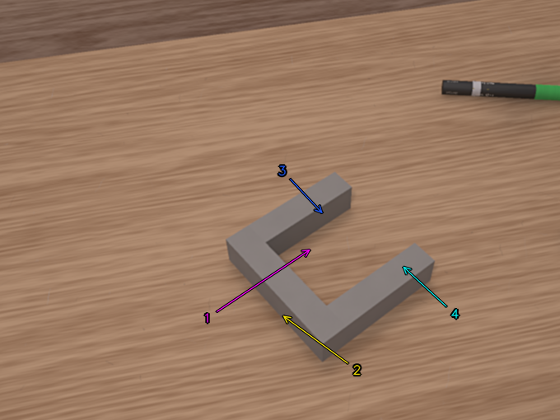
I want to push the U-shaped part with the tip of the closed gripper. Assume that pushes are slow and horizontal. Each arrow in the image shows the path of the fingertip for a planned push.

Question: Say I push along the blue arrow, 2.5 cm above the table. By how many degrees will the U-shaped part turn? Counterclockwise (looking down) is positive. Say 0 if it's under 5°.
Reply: -9
